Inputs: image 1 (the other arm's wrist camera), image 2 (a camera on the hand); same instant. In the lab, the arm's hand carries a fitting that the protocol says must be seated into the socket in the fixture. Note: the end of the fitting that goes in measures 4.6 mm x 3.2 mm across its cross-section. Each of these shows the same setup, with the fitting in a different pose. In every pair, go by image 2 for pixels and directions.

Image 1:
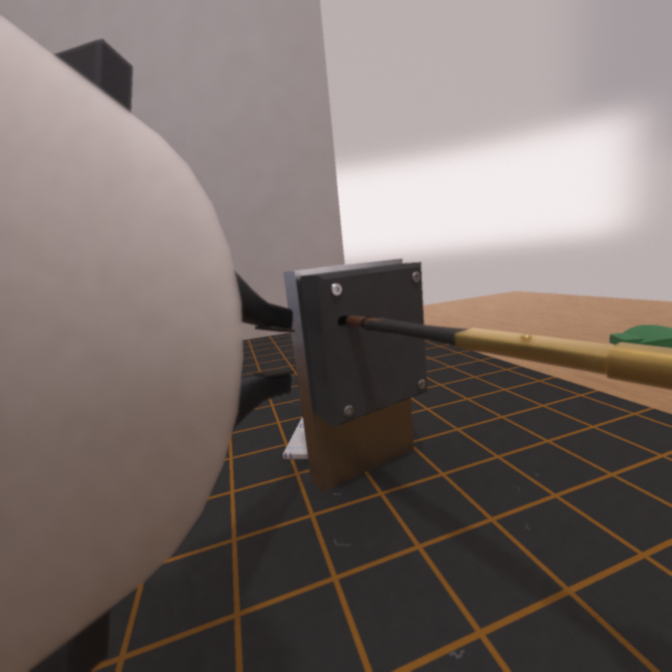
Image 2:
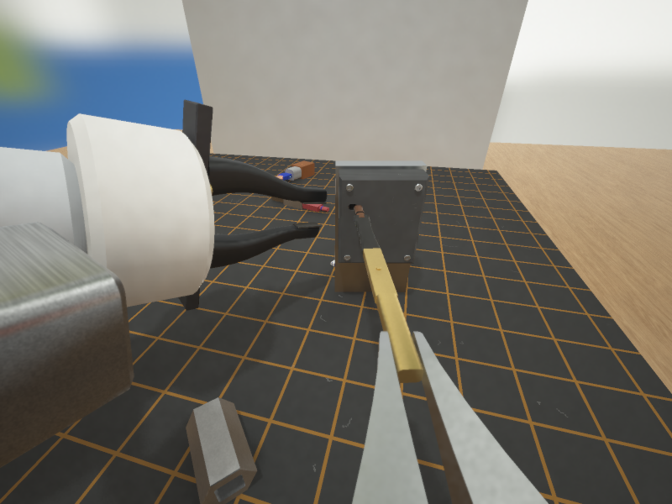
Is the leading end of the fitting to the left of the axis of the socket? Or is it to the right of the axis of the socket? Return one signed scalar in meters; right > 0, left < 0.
+0.0028
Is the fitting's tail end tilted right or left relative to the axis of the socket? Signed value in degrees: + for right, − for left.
+3
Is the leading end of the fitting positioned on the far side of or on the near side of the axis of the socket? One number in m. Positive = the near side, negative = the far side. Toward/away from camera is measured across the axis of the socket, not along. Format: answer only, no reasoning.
-0.0008
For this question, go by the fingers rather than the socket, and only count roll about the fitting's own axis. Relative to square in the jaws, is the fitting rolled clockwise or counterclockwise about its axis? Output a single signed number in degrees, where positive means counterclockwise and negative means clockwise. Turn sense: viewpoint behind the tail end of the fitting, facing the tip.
0
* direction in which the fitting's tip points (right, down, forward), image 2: [-0.04, -0.53, 0.85]

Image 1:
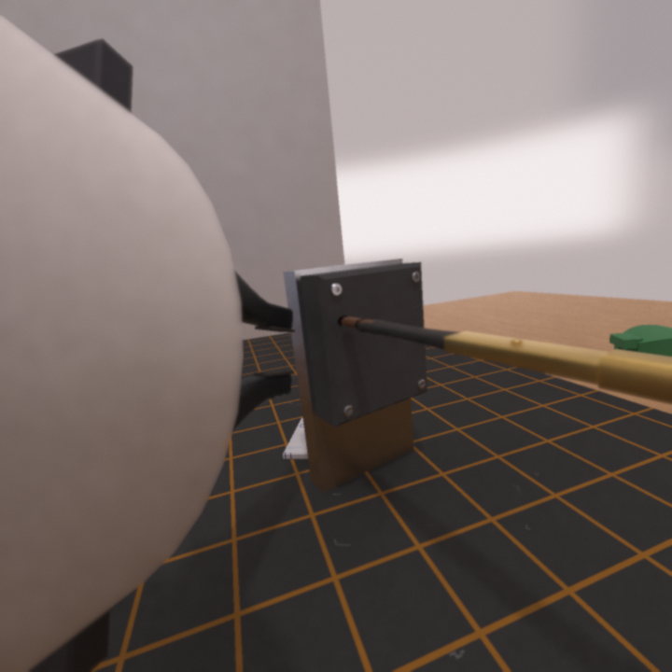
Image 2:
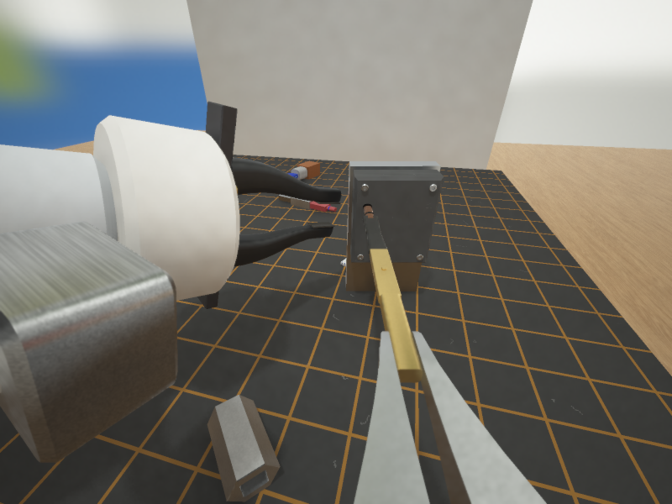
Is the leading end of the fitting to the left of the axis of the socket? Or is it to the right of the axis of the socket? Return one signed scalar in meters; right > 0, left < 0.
0.0000
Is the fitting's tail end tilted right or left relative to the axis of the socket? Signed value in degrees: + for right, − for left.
0
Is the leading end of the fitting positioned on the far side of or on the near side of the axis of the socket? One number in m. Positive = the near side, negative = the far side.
0.0000
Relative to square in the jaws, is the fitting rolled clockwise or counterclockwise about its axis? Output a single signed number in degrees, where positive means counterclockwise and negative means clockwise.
0
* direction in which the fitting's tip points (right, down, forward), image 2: [0.02, -0.53, 0.85]

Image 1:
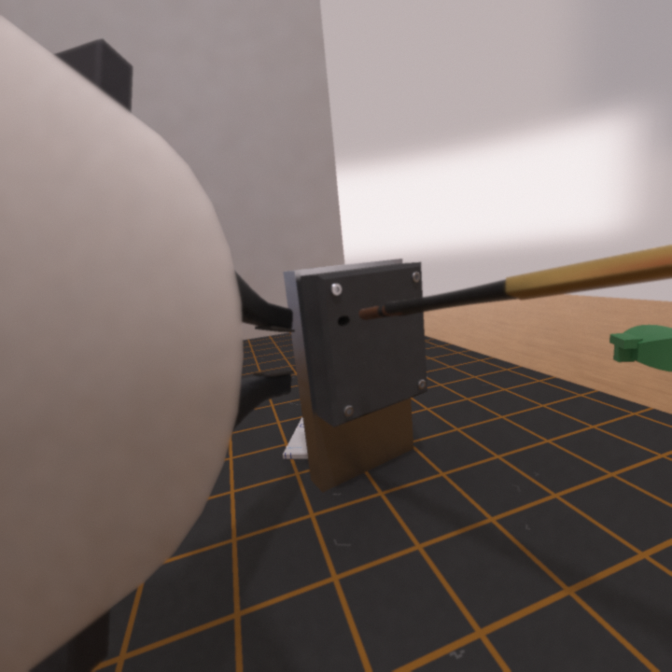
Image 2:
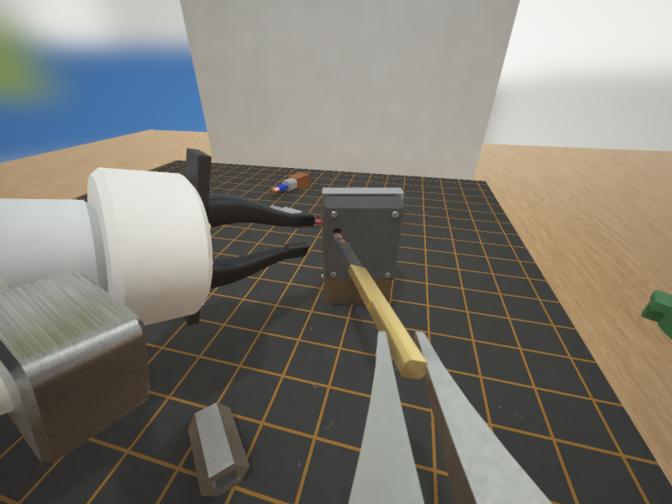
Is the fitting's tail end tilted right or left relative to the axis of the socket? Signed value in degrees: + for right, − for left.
+10
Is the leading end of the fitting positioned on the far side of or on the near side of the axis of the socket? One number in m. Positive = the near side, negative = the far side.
+0.0033
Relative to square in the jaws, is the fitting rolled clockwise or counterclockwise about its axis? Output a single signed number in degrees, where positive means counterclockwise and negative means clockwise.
-19
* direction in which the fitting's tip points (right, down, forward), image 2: [-0.15, -0.37, 0.92]
